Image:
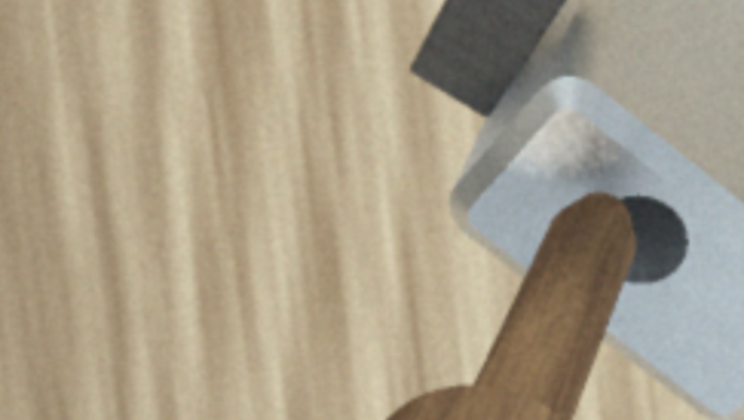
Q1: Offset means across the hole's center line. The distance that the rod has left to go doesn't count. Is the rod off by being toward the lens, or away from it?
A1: Toward the lens, 3.4 mm.
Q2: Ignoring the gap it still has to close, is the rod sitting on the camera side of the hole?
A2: Yes
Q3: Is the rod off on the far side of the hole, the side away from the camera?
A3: No
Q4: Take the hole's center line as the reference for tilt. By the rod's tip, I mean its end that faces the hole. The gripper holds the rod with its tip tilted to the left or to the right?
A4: The tip is tilted to the right.
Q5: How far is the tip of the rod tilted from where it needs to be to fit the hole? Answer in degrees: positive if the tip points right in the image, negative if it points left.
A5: +3°
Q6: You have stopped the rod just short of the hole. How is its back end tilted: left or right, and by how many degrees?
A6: Left, 3°
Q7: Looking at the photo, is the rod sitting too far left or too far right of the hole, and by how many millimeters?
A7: Too far left, 3.8 mm
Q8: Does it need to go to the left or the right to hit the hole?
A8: right
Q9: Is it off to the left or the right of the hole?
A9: left
